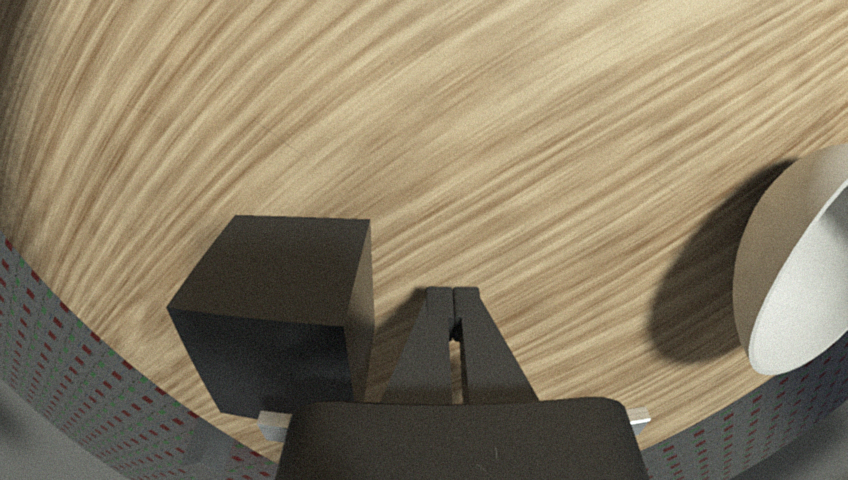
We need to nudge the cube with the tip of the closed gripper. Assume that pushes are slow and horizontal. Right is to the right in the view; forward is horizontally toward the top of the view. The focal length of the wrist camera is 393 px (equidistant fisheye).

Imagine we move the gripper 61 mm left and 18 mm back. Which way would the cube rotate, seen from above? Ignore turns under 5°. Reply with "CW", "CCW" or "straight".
CW

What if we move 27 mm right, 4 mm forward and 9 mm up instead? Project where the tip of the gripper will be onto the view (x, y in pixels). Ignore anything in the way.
(519, 305)

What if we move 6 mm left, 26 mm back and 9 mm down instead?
(437, 327)

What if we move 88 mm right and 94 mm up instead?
(729, 476)
